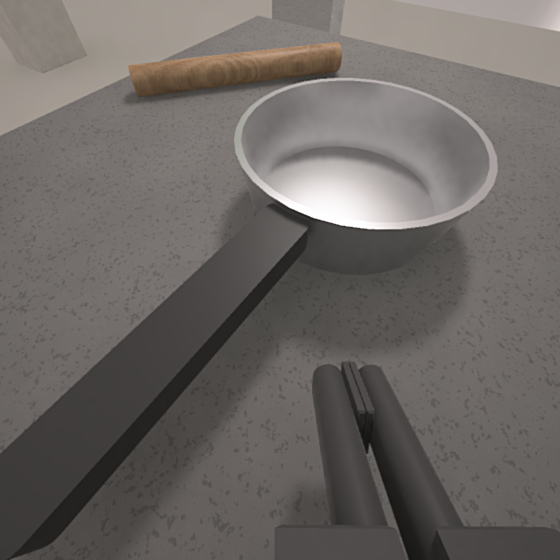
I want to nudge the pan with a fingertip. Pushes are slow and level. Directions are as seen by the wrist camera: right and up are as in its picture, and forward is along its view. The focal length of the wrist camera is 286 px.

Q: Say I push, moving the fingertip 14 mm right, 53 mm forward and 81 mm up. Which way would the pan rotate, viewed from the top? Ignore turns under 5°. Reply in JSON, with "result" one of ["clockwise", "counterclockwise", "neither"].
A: {"result": "neither"}
